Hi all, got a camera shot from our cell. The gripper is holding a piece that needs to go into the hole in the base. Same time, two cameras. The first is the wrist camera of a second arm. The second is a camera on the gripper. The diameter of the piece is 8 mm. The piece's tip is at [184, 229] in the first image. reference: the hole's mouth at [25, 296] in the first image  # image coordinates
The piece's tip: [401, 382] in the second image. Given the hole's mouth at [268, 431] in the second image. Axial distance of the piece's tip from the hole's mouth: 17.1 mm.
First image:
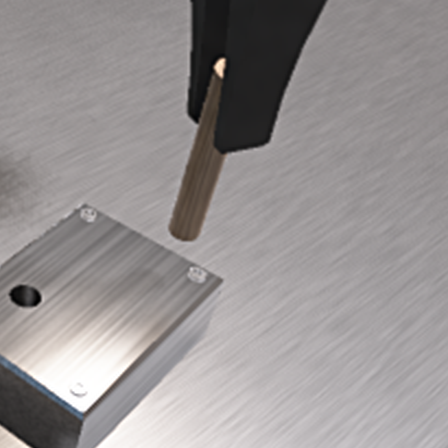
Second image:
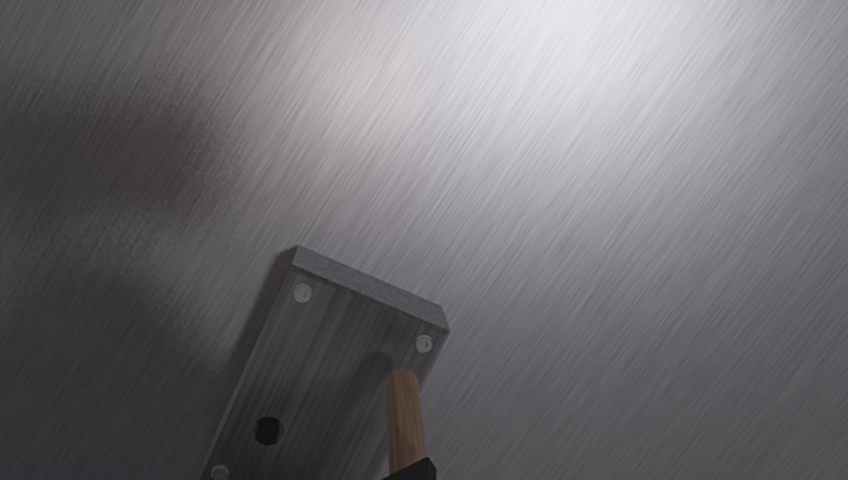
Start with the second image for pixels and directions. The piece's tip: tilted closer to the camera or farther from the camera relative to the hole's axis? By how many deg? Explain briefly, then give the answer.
If it were straight, the piece would be seen about 25° from end-on
It's seen about 36° from end-on
Its rear end leans 36 - 25 = 11° farther from the camera, so its tip points closer to the camera
Final answer: Closer, 11°
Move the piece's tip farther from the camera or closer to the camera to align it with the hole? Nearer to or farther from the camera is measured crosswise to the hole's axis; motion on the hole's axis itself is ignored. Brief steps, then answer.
The second image: tip at [401, 382], hole at [268, 431]
The first image: tip at [184, 229], hole at [25, 296]
Let g be the gap along the axis, d the offset away from the second image's camera, and s the offset to the right in the second image
s ≈ 32.3 mm
In the second image it looks -17.1 mm out along the axis: 0.48 g + 0.86 d - 0.15 s = -17.1
In the first image it looks 24.3 mm out along the axis: 0.72 g - 0.68 d - 0.13 s = 24.3
Solving: g = 17.1 mm, d = -23.8 mm
Final answer: Farther
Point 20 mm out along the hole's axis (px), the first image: [35, 238]
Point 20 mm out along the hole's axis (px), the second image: [257, 472]
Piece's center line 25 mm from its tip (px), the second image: [407, 454]
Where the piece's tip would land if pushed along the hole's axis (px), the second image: [398, 355]
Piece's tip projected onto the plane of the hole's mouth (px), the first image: [169, 278]
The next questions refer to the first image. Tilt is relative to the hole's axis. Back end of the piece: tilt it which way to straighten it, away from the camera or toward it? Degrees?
Away from the camera, 11°
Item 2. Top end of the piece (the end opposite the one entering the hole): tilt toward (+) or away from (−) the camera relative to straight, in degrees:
11°
